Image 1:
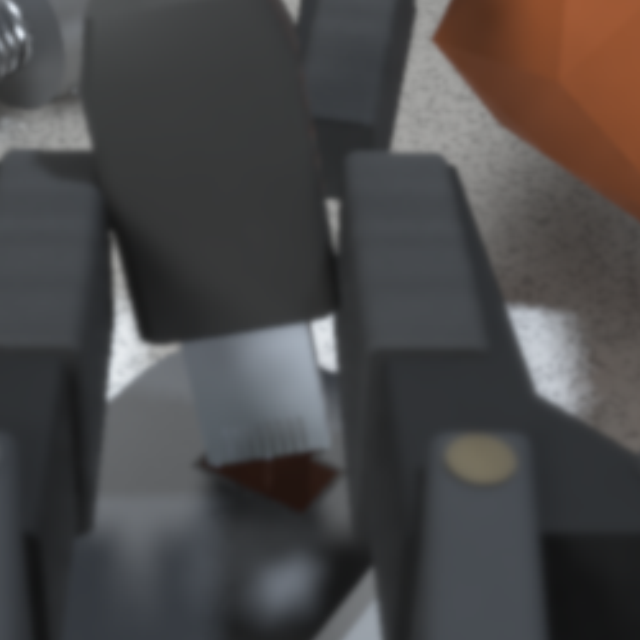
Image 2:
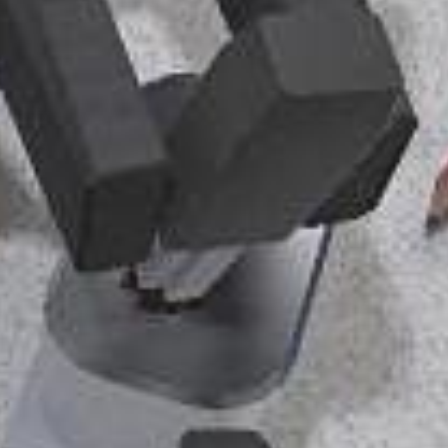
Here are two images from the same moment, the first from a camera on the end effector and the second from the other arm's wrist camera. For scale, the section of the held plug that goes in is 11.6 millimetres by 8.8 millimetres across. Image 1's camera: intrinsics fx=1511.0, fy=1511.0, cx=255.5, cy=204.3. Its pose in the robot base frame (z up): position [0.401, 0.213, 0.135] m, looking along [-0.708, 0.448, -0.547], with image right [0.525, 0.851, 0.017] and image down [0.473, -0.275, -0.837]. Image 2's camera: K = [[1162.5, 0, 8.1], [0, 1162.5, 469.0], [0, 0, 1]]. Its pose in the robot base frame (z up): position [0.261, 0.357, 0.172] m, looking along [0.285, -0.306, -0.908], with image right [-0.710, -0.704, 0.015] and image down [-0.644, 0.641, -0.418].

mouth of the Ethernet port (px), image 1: (269, 468)
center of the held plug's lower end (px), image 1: (269, 438)
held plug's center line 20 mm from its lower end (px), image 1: (230, 254)
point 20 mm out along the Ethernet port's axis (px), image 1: (274, 303)
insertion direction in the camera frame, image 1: [-0.02, 0.84, 0.55]
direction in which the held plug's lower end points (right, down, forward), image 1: [0.18, 0.89, 0.42]
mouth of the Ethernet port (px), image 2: (167, 279)
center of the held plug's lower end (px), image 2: (172, 264)
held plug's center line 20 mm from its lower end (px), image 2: (231, 186)
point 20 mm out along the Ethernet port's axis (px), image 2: (189, 190)
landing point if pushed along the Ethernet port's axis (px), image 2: (168, 280)
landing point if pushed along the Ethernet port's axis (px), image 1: (268, 468)
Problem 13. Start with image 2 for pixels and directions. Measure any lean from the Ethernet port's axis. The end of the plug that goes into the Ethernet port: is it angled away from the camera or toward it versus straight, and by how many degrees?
Away from the camera, 2°
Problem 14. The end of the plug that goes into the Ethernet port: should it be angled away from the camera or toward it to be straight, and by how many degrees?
Toward the camera, 2°
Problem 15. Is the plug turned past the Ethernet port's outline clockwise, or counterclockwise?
counterclockwise
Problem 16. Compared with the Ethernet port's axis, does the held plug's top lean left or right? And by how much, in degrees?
right, 14 degrees
